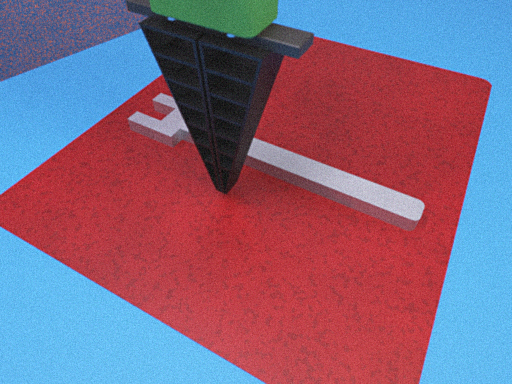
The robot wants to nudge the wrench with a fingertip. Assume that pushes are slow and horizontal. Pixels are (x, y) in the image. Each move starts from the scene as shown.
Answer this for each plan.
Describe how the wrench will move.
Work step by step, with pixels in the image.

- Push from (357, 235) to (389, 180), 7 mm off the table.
Center of mass: (252, 152)
Looking along the push, its line passes 101 mm right of the center of mass.
Pushing on the right turns it counterclockwise.
Answer: It slides, and turns counterclockwise by about 15° (seen from above).

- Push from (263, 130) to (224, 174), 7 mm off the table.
Center of mass: (252, 152)
Looking along the push, its line passes 5 mm right of the center of mass.
Pushing on the right turns it counterclockwise.
Answer: It slides, and turns counterclockwise by about 15° (seen from above).

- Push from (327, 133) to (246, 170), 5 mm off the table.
Center of mass: (252, 152)
Looking along the push, its line passes 14 mm left of the center of mass.
Pushing on the left turns it clockwise.
Answer: It slides, and turns clockwise by about 15° (seen from above).

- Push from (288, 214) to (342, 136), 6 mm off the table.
Center of mass: (252, 152)
Looking along the push, its line passes 53 mm right of the center of mass.
Pushing on the right turns it counterclockwise.
Answer: It slides, and turns counterclockwise by about 30° (seen from above).

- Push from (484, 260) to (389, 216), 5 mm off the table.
Center of mass: (252, 152)
The line of the push goes through the center of mass.
That leaves almost no lever to turn it.
Answer: It slides along with almost no turn.

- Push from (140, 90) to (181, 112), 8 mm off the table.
Center of mass: (252, 152)
The line of the push goes through the center of mass.
That leaves almost no lever to turn it.
Answer: It slides along with almost no turn.
